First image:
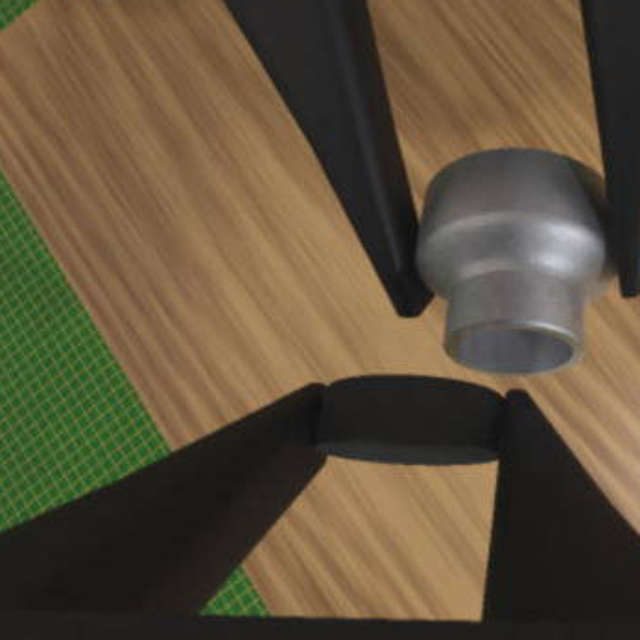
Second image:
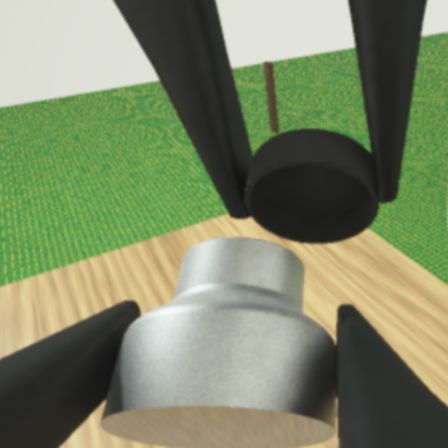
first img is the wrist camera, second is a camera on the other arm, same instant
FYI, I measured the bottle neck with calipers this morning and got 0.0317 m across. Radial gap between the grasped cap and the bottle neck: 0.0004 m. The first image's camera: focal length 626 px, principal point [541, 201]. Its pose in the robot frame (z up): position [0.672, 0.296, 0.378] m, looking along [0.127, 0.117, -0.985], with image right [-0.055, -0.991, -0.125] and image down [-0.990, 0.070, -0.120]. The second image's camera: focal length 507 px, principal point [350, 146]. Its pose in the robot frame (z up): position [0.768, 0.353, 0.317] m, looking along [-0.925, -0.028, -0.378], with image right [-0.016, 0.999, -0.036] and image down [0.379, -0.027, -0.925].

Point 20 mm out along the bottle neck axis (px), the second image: [253, 201]
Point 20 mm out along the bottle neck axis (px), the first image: [510, 446]
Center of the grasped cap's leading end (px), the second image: [311, 206]
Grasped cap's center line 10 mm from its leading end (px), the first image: [410, 448]
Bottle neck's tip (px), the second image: [245, 265]

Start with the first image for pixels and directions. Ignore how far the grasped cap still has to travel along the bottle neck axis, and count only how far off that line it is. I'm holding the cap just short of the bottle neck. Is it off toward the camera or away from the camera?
It's off toward the camera.
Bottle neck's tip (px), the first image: [514, 352]
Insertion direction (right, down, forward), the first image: [0.01, -0.81, 0.58]
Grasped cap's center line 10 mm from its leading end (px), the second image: [314, 177]

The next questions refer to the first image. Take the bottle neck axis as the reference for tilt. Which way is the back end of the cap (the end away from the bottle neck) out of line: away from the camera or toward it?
Away from the camera

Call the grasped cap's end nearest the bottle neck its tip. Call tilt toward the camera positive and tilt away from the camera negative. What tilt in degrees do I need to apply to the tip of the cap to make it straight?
-6.1°
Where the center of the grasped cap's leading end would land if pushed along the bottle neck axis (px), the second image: [309, 247]
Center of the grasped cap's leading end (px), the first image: [416, 395]

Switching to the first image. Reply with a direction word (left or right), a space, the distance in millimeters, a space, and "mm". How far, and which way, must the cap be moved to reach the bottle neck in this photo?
right 19.7 mm

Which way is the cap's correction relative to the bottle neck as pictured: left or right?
Right
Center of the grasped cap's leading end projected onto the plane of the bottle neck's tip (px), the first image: [423, 340]

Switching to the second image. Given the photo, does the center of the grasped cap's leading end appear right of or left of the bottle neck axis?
Right

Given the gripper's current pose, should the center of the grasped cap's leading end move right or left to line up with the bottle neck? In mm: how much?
Left, 15.8 mm
